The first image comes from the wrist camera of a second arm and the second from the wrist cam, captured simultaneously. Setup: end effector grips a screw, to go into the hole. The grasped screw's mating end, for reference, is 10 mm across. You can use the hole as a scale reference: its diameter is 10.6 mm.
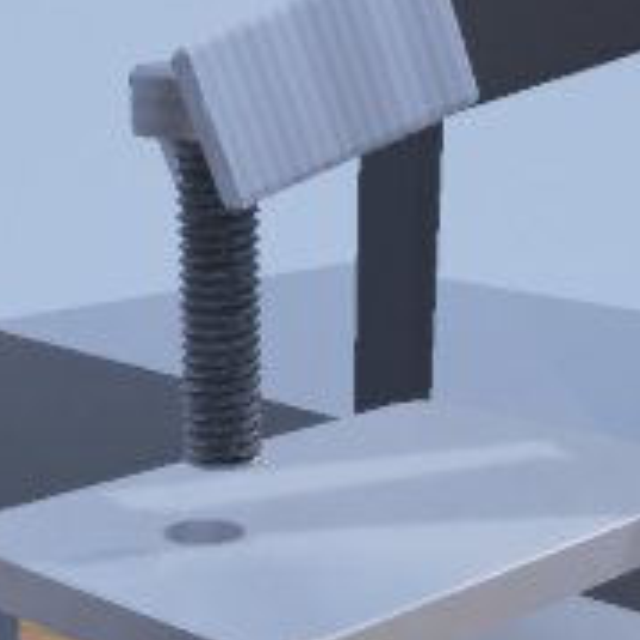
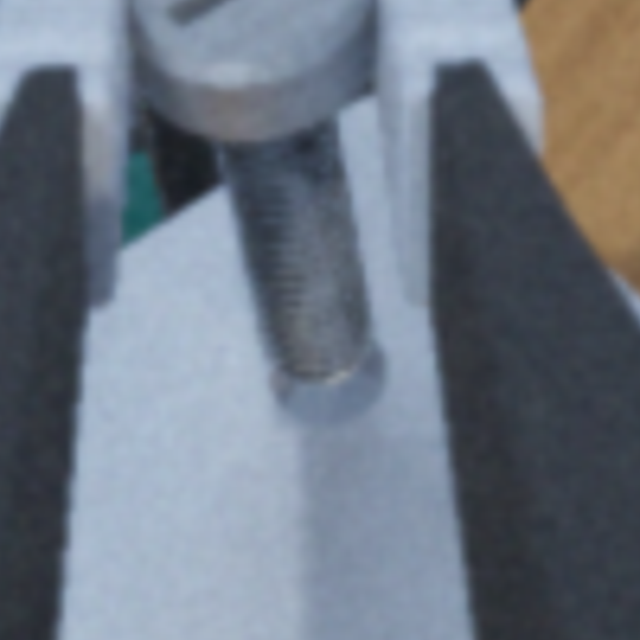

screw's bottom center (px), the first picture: (223, 460)
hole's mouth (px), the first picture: (203, 532)
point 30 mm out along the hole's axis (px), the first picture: (196, 281)
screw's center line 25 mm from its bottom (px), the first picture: (218, 245)
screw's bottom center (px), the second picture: (318, 338)
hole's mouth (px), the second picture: (328, 372)
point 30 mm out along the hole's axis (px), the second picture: (283, 149)
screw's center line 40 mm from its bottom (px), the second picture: (252, 12)
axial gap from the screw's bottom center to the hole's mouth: 8.8 mm
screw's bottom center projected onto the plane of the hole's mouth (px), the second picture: (330, 400)
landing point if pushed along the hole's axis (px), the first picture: (224, 530)

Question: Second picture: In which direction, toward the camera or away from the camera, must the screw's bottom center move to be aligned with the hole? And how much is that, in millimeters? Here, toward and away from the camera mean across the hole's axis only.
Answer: away, 2.7 mm

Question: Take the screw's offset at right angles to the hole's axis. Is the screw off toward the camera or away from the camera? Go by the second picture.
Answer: toward the camera
